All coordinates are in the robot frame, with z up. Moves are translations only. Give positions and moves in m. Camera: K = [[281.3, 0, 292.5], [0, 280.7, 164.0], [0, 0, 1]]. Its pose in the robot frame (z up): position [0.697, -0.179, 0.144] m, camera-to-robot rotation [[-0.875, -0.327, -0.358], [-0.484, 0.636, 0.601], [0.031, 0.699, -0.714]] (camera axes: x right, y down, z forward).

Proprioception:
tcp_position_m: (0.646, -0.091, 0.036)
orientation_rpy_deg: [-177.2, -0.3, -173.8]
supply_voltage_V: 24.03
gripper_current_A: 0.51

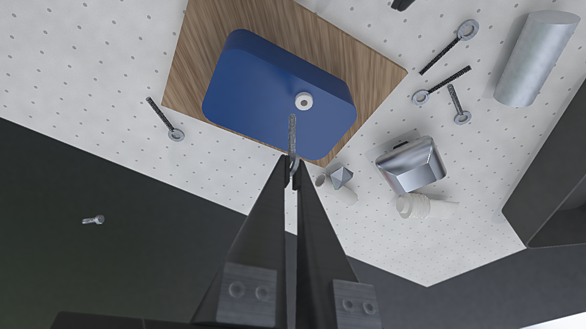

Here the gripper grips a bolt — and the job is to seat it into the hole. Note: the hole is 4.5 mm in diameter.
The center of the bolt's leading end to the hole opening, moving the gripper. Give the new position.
(0.641, -0.097, 0.026)
